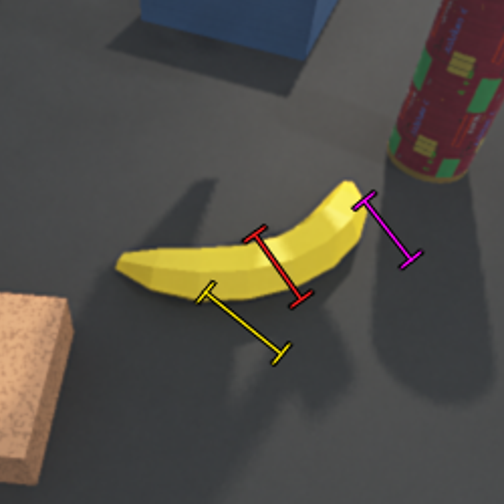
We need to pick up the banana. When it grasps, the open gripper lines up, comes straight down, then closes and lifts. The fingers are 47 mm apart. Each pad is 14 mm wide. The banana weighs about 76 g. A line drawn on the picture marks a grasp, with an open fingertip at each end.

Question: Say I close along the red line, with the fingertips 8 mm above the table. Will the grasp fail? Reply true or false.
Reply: false
